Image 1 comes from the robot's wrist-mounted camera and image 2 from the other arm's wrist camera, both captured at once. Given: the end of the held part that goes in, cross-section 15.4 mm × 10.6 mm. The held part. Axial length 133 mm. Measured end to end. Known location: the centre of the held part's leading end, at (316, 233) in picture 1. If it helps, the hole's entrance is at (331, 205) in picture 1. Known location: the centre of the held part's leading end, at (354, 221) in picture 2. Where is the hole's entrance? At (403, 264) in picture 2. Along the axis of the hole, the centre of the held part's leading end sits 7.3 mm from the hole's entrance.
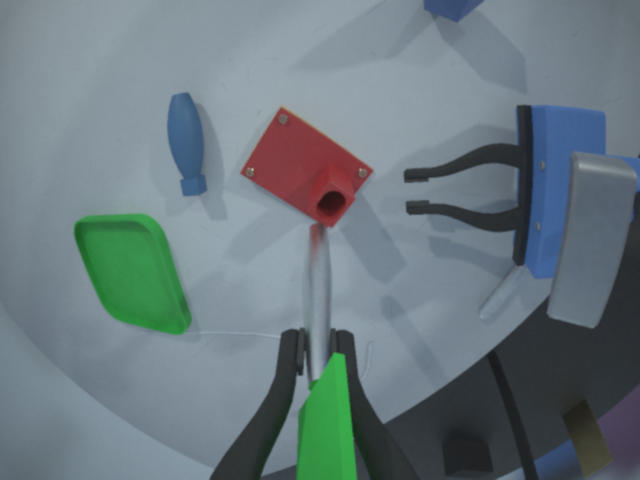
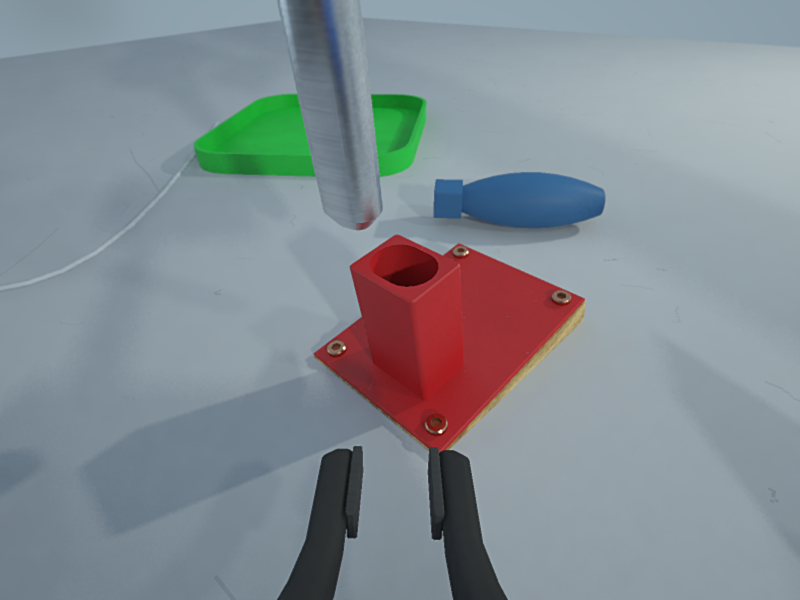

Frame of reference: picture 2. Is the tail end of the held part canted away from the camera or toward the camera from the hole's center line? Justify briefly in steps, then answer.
If it were straight, the held part would be seen about 58° from end-on
It's seen about 55° from end-on
Its tail end leans 58 - 55 = 3° toward the camera, so its leading end points away from the camera
Answer: toward
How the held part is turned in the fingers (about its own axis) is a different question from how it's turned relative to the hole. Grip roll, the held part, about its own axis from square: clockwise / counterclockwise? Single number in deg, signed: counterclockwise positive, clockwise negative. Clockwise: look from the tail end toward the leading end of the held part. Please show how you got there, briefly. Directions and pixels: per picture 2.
Across its leading end, its midline runs from (339, 216) to (370, 225)
Square in the fingers, that would run from (337, 220) to (372, 222)
So it's rolled about 18° clockwise
Answer: -18
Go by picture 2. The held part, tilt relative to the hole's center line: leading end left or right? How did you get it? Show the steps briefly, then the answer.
Leading end at (354, 221)
30 mm back along its center line: (334, 99)
If it were straight, that would be at (327, 97)
The difference has a component of 6.7 px right
At about 4.91 px/mm, that's 6.7 / 4.91 = 1.4 mm
Its tail end leans asin(1.4 / 30) = 3° that way, so its leading end points left
Answer: left
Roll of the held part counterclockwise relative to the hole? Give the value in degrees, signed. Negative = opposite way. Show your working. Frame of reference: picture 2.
Across its leading end, its midline runs from (339, 216) to (370, 225)
Matched to the hole, that would run from (342, 214) to (367, 228)
So it's rolled about 16° counterclockwise
Answer: +16
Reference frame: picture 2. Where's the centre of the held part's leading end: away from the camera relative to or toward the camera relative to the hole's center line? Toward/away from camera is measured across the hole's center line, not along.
away
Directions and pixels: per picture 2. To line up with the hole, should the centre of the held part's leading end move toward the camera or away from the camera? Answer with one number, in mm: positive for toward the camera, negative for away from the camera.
+11.4
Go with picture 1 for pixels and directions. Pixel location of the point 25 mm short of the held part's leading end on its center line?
(316, 256)
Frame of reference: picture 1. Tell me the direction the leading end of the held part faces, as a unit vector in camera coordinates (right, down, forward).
[-0.02, -0.45, 0.89]
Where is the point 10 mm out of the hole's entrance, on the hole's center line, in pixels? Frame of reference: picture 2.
(398, 230)
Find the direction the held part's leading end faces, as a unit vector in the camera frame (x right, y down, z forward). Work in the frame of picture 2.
[0.07, 0.70, 0.71]
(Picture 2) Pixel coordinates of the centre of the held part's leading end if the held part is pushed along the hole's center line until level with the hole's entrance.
(360, 244)
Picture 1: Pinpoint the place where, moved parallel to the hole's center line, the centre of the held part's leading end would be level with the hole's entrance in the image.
(316, 226)
